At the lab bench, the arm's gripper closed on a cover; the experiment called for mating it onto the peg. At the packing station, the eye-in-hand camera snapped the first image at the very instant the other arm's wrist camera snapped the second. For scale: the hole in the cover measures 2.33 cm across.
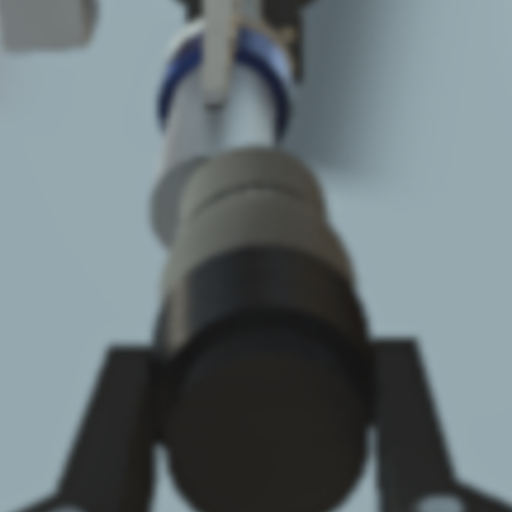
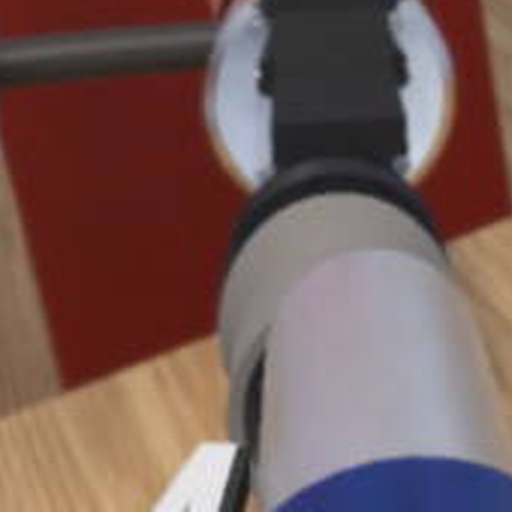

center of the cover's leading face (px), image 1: (253, 212)
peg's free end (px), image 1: (209, 212)
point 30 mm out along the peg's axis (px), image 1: (199, 284)
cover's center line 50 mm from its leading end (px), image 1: (262, 346)
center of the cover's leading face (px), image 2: (348, 412)
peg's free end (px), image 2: (373, 357)
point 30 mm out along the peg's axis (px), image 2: (362, 267)
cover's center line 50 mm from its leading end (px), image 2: (337, 287)
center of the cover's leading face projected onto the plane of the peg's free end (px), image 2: (350, 440)
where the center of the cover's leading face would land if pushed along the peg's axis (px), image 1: (254, 197)
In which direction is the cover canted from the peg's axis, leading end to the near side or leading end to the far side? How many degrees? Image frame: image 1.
far side, 1°
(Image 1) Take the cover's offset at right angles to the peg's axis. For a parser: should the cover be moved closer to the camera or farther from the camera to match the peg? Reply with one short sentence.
It should be moved farther from the camera.
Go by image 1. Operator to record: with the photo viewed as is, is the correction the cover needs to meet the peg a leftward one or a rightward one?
Leftward
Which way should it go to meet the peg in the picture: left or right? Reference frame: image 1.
Left
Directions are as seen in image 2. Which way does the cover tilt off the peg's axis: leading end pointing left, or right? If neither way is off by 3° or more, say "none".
none
